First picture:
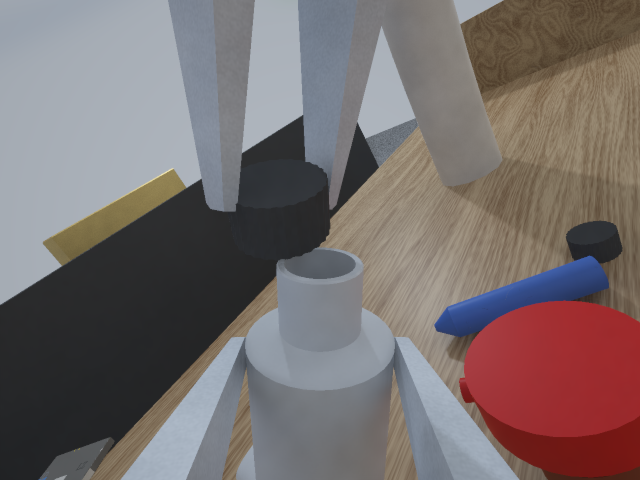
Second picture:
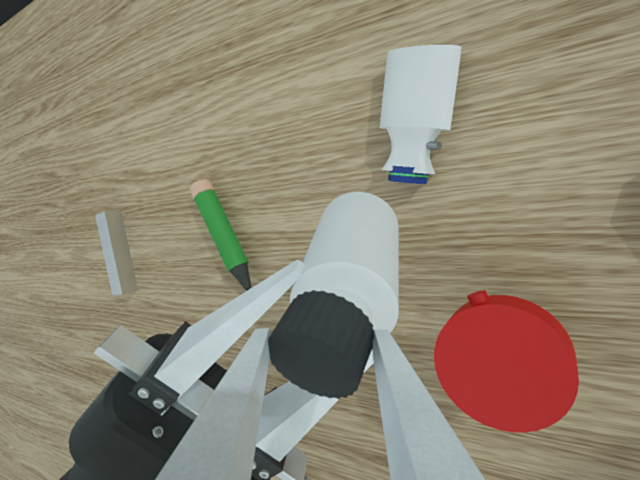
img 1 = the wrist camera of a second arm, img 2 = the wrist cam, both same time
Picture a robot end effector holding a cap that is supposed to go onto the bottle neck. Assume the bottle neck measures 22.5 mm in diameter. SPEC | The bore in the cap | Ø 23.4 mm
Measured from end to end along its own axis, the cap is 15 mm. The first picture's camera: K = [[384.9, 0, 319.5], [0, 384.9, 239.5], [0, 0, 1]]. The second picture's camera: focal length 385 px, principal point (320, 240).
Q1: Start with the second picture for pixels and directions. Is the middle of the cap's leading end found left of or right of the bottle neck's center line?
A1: Left
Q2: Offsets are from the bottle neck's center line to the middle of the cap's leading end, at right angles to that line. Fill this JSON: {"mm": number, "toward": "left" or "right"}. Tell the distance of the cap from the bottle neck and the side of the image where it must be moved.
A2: {"mm": 3, "toward": "right"}
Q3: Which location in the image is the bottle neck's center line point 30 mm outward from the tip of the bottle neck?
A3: (317, 435)
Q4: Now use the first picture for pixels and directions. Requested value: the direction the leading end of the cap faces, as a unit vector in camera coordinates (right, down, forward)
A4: [0.06, 0.81, 0.59]
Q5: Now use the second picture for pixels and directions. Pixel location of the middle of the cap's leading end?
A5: (331, 324)
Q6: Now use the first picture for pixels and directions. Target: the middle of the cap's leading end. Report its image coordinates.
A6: (282, 229)
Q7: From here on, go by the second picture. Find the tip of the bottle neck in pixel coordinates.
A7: (334, 351)
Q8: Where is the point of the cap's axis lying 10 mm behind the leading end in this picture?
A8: (318, 351)
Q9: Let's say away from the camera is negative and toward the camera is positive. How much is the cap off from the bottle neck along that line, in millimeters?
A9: +16 mm
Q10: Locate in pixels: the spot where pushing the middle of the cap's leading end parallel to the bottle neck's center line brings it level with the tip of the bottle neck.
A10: (333, 313)
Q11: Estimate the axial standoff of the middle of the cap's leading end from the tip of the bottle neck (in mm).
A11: 5
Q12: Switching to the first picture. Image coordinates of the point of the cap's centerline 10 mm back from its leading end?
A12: (277, 199)
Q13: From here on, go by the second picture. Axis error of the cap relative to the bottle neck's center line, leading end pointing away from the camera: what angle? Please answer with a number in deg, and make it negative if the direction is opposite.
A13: -11
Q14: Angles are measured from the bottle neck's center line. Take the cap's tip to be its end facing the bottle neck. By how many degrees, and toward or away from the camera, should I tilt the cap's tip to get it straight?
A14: 11 degrees, away from the camera.
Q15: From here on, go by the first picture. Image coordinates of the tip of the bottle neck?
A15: (319, 263)
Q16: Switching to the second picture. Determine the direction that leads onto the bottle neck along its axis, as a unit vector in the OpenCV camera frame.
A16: [0.18, -0.47, 0.86]
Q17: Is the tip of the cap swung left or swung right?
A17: It's swung right.
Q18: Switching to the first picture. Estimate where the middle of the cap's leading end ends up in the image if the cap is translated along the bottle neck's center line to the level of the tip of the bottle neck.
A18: (282, 246)
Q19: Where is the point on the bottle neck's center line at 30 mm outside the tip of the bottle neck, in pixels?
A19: (319, 144)
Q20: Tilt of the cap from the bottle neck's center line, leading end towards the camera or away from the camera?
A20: Away
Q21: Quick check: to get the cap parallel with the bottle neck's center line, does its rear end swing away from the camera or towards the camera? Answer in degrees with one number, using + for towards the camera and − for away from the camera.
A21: -15
